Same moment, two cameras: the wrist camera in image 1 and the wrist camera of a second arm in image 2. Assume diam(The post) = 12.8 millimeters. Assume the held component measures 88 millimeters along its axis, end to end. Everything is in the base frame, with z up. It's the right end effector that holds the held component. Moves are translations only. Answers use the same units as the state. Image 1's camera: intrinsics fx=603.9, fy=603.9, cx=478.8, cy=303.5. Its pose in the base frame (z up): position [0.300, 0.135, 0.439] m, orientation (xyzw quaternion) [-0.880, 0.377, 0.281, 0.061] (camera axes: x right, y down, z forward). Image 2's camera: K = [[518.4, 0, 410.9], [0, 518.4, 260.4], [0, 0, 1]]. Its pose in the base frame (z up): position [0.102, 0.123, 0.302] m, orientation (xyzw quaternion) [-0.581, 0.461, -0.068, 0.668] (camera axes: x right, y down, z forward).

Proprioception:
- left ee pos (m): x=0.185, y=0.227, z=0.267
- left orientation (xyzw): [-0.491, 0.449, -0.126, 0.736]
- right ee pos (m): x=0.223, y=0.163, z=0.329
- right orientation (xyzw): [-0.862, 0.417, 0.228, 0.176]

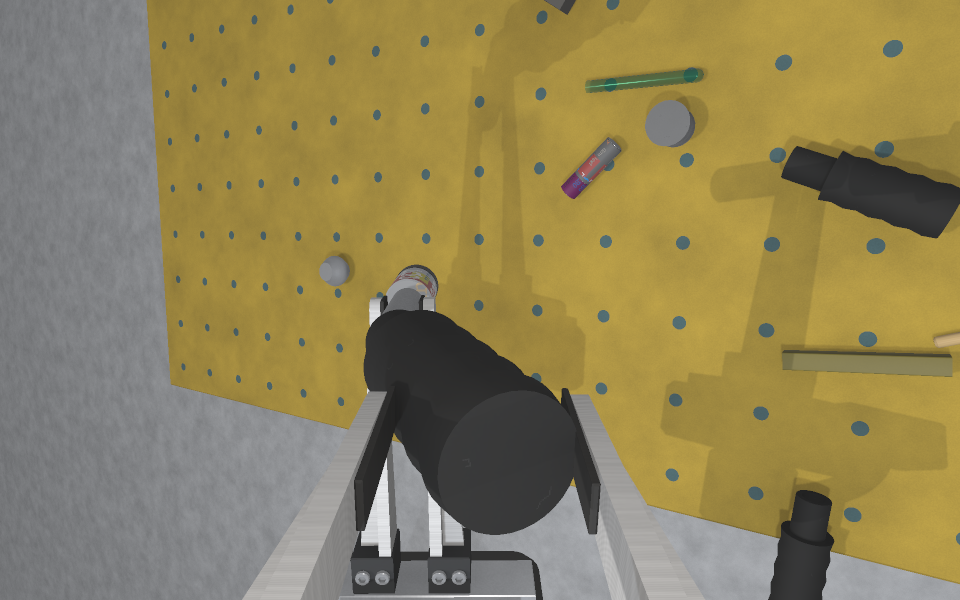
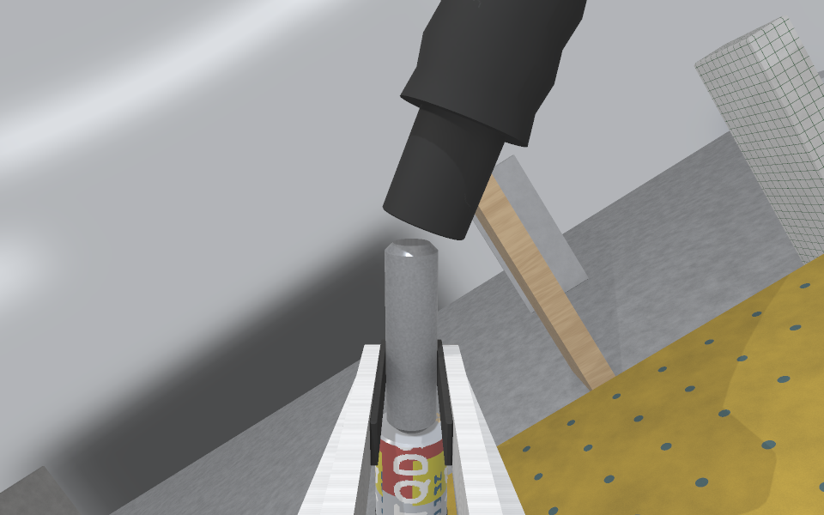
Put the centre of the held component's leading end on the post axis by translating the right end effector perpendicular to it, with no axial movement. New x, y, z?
x=0.221, y=0.165, z=0.330
